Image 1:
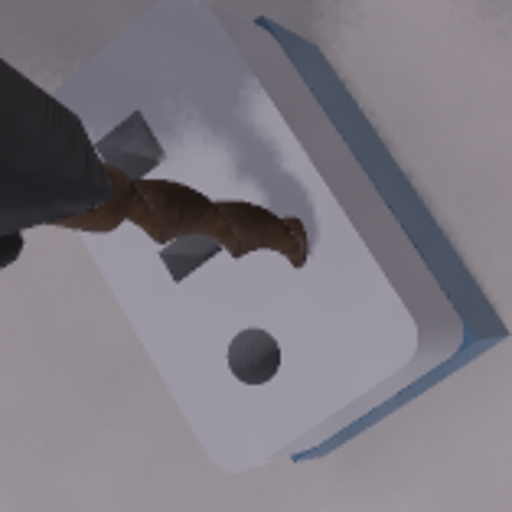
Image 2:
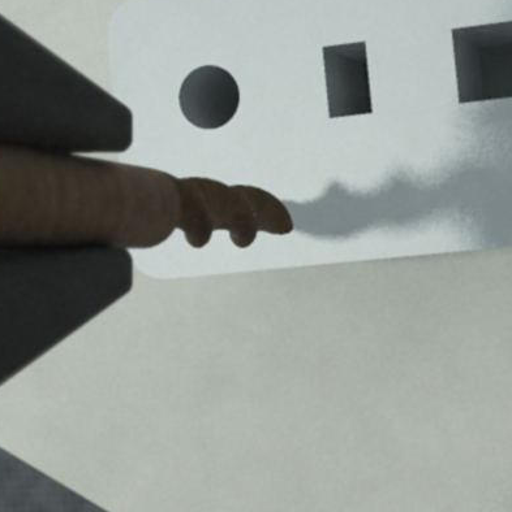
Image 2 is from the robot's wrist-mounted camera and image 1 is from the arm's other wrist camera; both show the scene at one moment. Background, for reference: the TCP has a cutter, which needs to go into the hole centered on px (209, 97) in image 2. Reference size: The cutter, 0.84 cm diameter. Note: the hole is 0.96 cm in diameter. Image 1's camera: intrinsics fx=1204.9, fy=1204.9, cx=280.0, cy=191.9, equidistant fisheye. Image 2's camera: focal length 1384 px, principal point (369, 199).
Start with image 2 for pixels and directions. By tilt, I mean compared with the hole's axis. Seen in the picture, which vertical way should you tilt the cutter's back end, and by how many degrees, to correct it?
Down, 2°

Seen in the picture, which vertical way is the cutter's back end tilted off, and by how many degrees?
Up, 2°

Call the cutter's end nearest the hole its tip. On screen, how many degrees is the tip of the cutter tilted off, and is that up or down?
2°, down

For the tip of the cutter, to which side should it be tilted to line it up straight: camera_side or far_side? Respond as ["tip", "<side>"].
["tip", "camera_side"]

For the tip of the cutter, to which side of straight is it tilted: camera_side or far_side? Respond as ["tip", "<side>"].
["tip", "far_side"]

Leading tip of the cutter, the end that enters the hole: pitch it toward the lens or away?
Toward the lens

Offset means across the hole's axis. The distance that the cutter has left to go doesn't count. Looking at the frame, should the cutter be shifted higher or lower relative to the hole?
Higher

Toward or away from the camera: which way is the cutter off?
Toward the camera
